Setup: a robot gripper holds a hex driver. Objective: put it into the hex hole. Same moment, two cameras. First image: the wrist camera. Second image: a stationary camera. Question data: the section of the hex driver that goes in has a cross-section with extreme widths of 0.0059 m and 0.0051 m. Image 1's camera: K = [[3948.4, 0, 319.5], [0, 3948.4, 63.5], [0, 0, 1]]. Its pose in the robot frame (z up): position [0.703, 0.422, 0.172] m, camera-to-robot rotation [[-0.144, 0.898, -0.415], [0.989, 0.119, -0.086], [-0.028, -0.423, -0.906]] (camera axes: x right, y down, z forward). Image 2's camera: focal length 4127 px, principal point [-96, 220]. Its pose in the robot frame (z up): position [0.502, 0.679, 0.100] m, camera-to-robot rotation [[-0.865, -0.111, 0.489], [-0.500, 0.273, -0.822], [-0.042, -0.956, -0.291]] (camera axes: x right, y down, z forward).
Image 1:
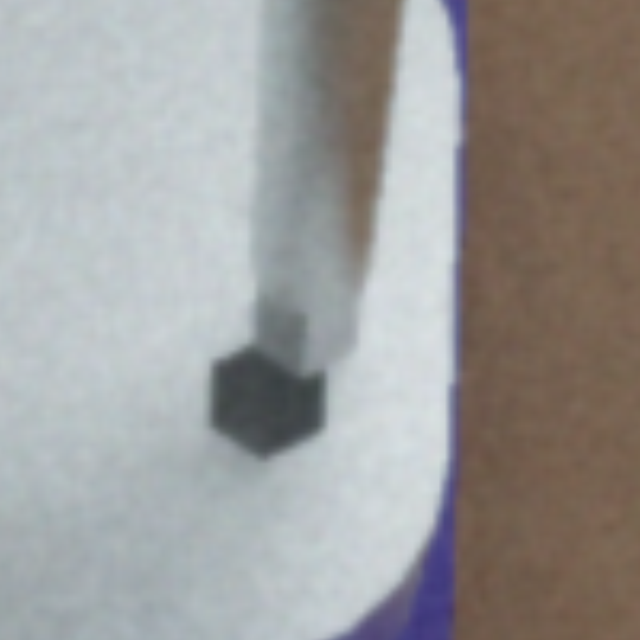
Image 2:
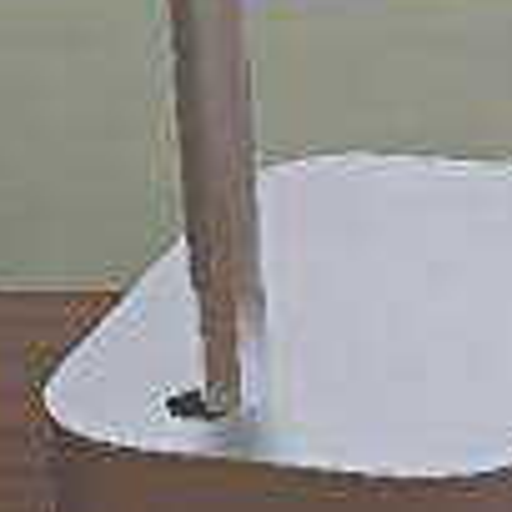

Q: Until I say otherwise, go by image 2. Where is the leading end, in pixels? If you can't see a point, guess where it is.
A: [237, 401]
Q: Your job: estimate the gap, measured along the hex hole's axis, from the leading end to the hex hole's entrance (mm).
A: 1.4 mm
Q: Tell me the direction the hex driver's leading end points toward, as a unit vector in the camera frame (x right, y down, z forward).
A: [0.10, 0.94, 0.33]
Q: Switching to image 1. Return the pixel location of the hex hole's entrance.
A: [267, 397]
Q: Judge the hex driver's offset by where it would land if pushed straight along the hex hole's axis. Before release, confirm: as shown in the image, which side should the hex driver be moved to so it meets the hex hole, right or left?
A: Left
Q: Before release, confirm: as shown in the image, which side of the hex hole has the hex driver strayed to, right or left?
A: Right
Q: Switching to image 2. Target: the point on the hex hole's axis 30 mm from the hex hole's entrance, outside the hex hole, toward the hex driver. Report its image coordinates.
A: [184, 42]
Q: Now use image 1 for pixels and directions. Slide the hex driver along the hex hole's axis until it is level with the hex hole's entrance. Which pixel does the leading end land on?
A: [304, 334]
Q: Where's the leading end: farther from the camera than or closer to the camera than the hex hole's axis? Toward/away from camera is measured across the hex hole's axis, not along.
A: farther
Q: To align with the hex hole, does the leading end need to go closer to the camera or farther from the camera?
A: closer
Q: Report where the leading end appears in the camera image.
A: [305, 324]
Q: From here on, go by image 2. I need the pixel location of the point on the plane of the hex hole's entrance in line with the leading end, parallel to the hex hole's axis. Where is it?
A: [238, 417]
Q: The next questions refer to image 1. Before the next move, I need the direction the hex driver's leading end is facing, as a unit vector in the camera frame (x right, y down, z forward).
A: [-0.03, 0.39, 0.92]
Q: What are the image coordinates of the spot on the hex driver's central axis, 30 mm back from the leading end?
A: [326, 89]
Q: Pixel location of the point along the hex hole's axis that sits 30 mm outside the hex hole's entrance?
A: [299, 152]
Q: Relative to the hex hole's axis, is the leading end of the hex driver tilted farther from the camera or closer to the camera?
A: farther
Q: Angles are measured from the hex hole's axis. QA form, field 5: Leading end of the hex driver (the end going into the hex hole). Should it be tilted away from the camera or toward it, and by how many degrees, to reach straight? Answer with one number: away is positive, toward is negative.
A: -2°
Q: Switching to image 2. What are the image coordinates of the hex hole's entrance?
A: [204, 404]
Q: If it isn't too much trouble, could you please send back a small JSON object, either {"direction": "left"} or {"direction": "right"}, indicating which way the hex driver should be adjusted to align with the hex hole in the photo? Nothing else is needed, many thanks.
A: {"direction": "left"}
